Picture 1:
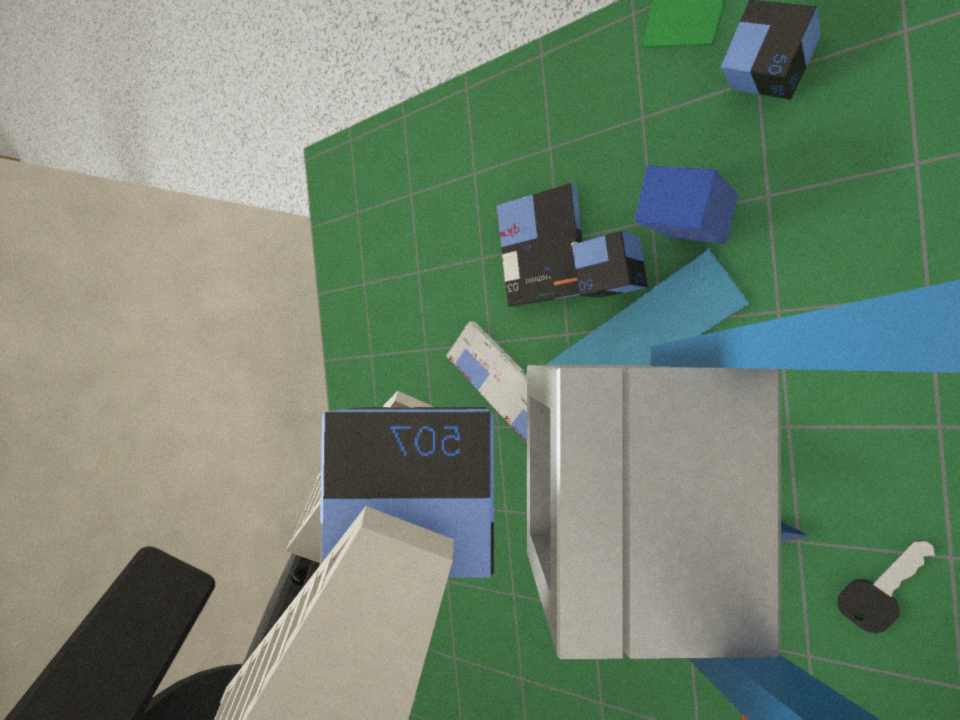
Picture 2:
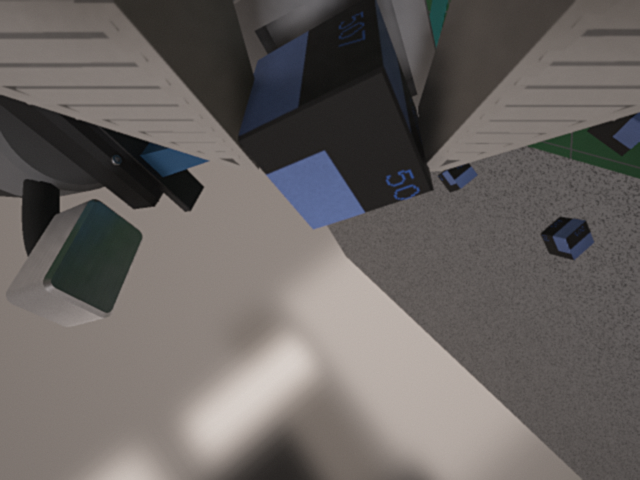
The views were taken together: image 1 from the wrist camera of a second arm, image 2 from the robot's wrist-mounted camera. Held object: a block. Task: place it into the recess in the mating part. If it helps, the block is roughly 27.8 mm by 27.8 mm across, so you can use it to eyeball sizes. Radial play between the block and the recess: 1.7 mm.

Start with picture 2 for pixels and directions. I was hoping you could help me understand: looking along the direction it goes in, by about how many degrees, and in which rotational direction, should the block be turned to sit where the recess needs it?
3° clockwise

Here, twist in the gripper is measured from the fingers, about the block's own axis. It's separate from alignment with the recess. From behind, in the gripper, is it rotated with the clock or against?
against

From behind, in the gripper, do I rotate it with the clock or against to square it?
with
